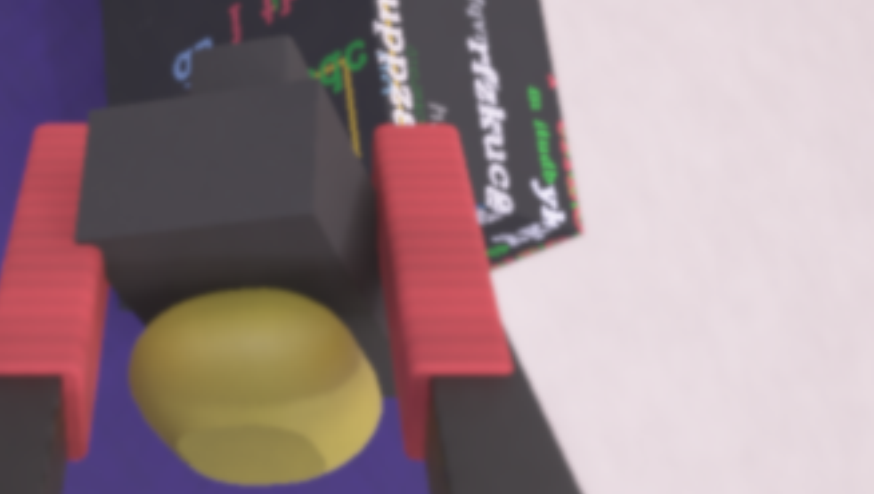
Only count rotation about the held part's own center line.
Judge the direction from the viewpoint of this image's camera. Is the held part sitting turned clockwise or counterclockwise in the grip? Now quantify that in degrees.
Counterclockwise, 18°

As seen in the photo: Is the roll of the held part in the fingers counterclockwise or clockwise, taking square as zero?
Counterclockwise

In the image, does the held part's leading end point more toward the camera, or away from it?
Away

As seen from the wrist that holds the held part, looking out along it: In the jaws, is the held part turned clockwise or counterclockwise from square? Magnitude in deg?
Counterclockwise, 18°
